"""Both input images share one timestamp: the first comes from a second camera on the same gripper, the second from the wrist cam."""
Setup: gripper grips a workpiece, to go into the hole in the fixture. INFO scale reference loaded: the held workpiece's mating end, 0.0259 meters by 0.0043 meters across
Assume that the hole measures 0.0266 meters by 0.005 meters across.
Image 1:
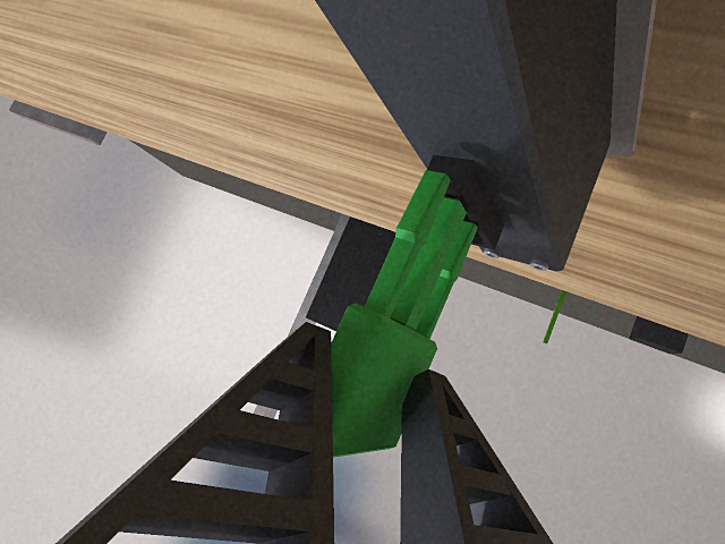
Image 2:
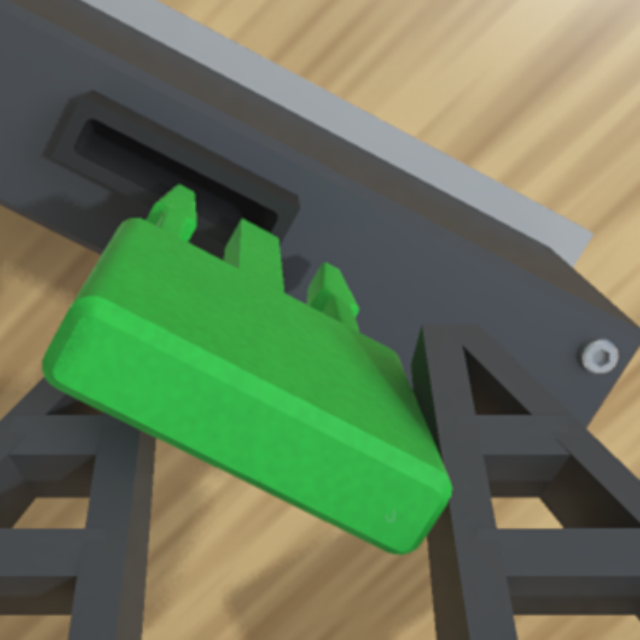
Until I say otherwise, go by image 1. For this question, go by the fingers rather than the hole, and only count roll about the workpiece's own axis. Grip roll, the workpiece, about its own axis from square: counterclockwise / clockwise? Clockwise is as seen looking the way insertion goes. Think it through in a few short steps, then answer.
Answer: Across its tip, its midline runs from (444, 200) to (464, 204)
Square in the fingers, that would run from (446, 202) to (461, 202)
So it's rolled about 29° clockwise
So: clockwise
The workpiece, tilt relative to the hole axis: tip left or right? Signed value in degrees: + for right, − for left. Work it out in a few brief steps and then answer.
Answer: Tip at (454, 202)
30 mm back along its center line: (391, 345)
If it were straight, that would be at (394, 347)
The difference has a component of 3.1 px left
At about 5.44 px/mm, that's 3.1 / 5.44 = 0.6 mm
Its rear end leans asin(0.6 / 30) = 1° that way, so its tip points right
So: 1
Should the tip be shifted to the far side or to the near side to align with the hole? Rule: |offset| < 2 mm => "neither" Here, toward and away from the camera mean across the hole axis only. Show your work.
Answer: Image 1: tip at (454, 202), hole at (461, 221)
Image 2: tip at (251, 241), hole at (176, 183)
Let g be the gap along the axis, d the offset away from image 1's camera, and s the offset to the right in image 1
s ≈ -2.9 mm
In image 1 it looks -2.9 mm out along the axis: 0.95 g + 0.31 d + 0.01 s = -2.9
In image 2 it looks 11.5 mm across the axis (right is positive): -0.89 d - 0.46 s = 11.5
Solving: g = 0.7 mm, d = -11.4 mm
So: far side
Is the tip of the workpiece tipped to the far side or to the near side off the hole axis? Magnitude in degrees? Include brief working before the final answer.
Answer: If it were straight, the workpiece would be seen about 70° from end-on
It's seen about 70° from end-on
Its rear end leans 70 - 70 = 0°
So: 0°
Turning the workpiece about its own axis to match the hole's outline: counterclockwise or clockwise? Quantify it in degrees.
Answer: counterclockwise, 1°
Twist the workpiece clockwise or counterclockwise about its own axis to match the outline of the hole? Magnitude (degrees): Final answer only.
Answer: counterclockwise, 1°
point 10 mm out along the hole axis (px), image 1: (444, 262)
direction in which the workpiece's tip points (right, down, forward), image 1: [0.41, -0.91, 0.10]
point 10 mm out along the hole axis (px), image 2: (168, 202)
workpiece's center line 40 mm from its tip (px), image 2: (250, 377)
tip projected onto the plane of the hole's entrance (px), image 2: (251, 240)
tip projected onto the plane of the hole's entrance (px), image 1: (455, 199)
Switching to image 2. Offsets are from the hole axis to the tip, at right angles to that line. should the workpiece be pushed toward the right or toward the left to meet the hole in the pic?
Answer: toward the left
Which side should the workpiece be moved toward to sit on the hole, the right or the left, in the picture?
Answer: left
